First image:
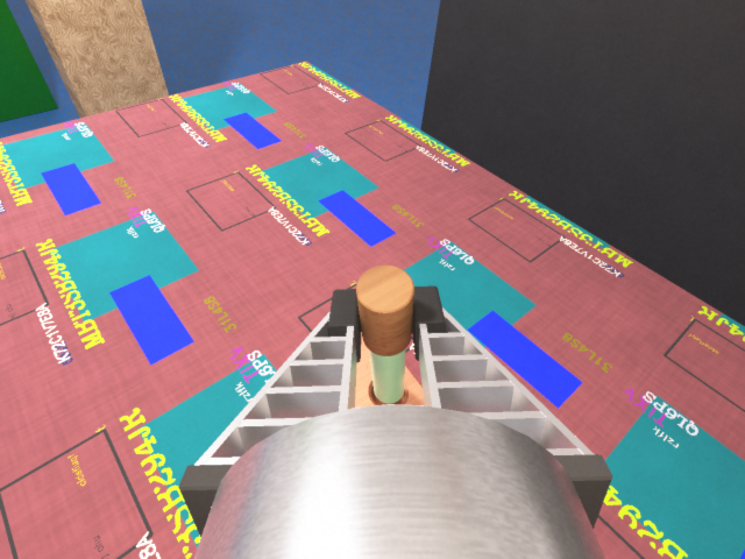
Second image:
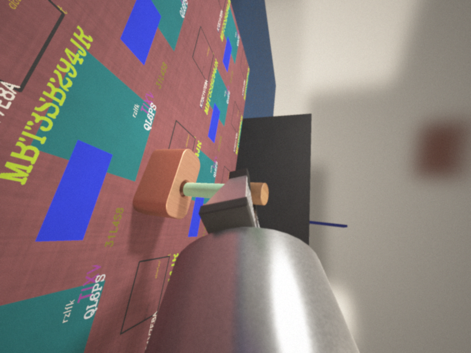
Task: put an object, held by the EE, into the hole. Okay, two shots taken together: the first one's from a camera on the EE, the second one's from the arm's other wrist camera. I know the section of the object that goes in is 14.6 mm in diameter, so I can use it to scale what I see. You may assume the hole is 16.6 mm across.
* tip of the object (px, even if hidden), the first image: [389, 389]
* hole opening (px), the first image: [388, 391]
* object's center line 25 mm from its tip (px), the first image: [388, 367]
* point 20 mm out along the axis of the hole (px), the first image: [392, 370]
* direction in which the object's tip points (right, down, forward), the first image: [0.05, 0.58, 0.81]
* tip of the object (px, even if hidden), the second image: [187, 189]
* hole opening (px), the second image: [185, 189]
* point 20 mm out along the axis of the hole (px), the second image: [201, 190]
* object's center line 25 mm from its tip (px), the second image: [206, 190]
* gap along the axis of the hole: 2.6 mm
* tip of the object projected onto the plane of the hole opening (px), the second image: [185, 189]
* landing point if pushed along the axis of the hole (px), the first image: [388, 392]
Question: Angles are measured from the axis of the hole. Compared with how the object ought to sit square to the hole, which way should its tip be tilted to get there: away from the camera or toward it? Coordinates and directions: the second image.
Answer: Toward it
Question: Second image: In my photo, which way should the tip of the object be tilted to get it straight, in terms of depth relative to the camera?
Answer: Toward the camera
